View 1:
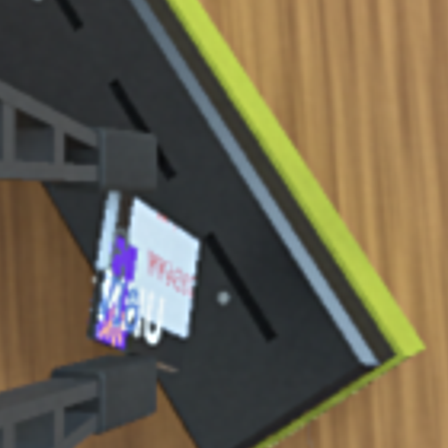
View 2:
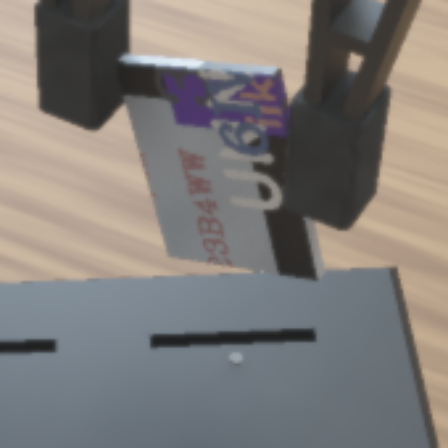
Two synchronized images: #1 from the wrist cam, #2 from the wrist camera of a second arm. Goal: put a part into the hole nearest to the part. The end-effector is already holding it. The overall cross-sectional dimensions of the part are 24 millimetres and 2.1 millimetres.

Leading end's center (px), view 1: (185, 306)
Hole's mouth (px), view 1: (239, 286)
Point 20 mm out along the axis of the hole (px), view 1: (193, 295)
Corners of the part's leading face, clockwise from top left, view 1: (188, 242), (198, 242), (182, 372), (171, 371)
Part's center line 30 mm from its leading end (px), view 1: (109, 264)
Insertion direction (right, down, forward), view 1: [0.39, 0.01, 0.92]
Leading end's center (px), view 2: (245, 265)
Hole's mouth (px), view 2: (233, 338)
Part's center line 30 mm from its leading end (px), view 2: (198, 77)
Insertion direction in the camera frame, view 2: [0.00, 0.69, 0.73]
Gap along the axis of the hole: 18.7 mm
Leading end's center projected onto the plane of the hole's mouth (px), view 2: (237, 354)
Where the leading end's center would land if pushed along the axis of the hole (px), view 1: (228, 297)
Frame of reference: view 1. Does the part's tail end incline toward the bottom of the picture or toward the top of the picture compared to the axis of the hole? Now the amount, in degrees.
Up, 17°
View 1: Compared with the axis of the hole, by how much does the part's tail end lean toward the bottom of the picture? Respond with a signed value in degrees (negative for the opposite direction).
-17
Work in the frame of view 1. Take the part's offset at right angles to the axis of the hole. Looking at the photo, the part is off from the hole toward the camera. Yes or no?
No
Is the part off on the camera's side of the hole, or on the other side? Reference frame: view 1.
the other side
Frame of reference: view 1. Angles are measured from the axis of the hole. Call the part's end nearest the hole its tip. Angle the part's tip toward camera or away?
toward
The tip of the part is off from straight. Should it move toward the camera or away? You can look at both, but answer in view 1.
toward
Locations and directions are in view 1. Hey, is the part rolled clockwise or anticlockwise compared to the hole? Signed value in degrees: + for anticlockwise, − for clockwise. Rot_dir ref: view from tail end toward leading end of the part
-34
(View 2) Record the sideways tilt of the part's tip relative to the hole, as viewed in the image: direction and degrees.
Right, 15°
